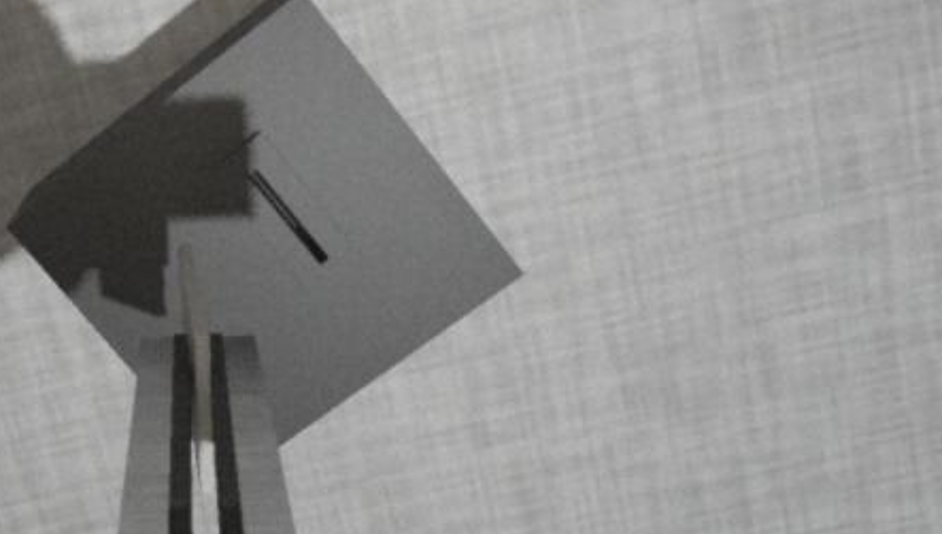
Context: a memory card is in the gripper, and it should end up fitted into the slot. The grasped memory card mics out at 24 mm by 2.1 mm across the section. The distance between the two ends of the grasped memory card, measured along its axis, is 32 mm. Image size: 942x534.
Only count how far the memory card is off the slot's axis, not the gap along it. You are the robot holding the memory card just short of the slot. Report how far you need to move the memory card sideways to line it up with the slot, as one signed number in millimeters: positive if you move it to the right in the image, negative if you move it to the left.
+24.0 mm

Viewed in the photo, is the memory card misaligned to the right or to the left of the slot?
Left

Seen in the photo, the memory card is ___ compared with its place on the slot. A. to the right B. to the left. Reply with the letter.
B

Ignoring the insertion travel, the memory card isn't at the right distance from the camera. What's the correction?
Bring it closer to the camera.

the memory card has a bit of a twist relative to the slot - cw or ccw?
cw

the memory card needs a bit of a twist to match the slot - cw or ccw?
ccw

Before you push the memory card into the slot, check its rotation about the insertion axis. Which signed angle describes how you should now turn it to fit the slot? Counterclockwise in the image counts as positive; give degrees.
+36°

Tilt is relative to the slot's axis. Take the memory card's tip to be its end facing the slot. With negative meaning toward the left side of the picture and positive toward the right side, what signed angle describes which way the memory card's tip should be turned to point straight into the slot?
+2°
